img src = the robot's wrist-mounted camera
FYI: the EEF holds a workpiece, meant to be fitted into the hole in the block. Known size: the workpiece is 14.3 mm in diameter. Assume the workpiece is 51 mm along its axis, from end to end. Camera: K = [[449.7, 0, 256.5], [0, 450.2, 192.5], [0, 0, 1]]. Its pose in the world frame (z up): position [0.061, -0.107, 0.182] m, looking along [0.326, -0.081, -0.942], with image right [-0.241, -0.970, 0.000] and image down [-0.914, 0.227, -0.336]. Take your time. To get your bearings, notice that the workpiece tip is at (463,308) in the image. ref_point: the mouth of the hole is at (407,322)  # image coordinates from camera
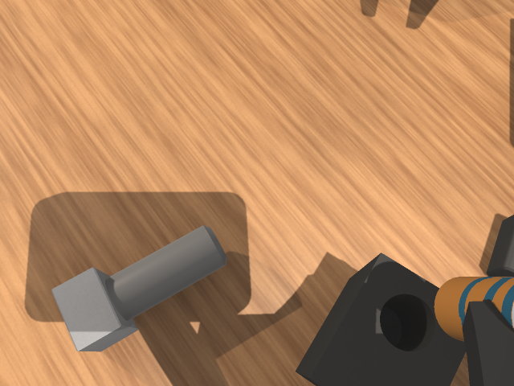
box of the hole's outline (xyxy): [379, 294, 435, 351]
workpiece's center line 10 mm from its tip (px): (489,311)
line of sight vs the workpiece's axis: 29.8 deg
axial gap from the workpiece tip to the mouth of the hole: 26 mm
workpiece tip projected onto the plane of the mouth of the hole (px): (423,317)

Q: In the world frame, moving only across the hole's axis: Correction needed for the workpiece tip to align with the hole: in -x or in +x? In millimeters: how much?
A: 0 mm

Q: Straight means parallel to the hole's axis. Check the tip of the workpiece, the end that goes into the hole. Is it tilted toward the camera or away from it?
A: Toward the camera

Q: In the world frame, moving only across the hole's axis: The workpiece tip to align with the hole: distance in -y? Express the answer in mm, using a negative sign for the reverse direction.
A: -5

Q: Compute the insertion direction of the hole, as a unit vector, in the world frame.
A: [0.00, 0.00, -1.00]

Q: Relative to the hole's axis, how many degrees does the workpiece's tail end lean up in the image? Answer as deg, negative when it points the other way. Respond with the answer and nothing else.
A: -10.1

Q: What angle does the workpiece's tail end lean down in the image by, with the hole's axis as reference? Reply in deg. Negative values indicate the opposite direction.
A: 10.1

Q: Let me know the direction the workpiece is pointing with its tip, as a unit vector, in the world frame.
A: [0.18, 0.06, -0.98]

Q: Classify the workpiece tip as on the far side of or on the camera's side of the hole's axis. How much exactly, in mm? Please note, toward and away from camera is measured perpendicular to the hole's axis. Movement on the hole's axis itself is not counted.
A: 5 mm to the far side

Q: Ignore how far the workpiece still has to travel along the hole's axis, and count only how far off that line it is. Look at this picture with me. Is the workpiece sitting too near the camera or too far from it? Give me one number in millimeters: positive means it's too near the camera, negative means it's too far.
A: -5 mm
